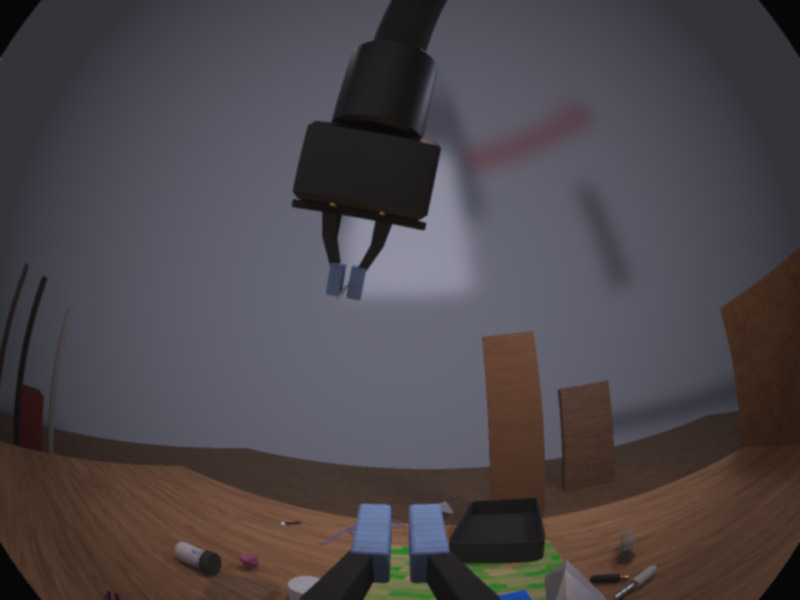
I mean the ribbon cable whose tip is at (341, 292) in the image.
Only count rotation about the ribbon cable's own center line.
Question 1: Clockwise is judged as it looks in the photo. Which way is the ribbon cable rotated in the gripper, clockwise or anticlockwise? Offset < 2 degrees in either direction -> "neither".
Clockwise
